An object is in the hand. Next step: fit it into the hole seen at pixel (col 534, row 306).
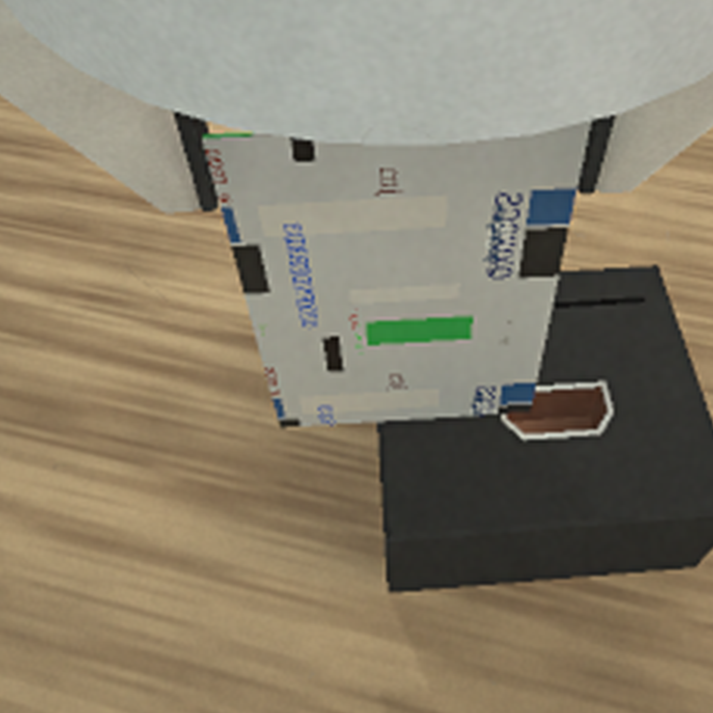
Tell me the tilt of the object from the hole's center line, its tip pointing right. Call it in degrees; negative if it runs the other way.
+1.4

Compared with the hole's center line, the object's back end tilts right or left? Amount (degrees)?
Left, 1.4°

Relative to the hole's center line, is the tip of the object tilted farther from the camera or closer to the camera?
Closer

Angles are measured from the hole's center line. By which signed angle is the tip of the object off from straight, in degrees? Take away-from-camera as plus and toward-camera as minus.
-1.8°

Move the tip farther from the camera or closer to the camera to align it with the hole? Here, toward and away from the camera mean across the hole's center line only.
Farther

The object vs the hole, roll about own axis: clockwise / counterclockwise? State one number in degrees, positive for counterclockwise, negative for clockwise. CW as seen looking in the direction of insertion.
-1.0

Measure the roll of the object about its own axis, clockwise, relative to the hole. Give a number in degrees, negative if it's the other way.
+1.0

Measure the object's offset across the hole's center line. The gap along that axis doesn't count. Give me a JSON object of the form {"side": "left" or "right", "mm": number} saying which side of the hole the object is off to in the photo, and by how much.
{"side": "left", "mm": 25.2}

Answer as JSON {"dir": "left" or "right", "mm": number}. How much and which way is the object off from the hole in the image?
{"dir": "left", "mm": 25.2}

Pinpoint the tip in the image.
(405, 418)

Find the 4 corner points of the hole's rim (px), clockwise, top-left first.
(423, 311), (642, 296), (643, 302), (423, 317)

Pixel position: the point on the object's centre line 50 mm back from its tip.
(402, 280)

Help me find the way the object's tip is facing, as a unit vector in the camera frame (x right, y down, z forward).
[0.02, 0.68, 0.73]

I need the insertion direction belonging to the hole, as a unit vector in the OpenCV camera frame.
[0.00, 0.66, 0.76]

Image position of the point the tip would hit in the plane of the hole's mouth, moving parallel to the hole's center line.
(405, 419)

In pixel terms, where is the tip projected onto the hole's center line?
(534, 305)

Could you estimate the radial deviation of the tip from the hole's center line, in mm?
42.2 mm
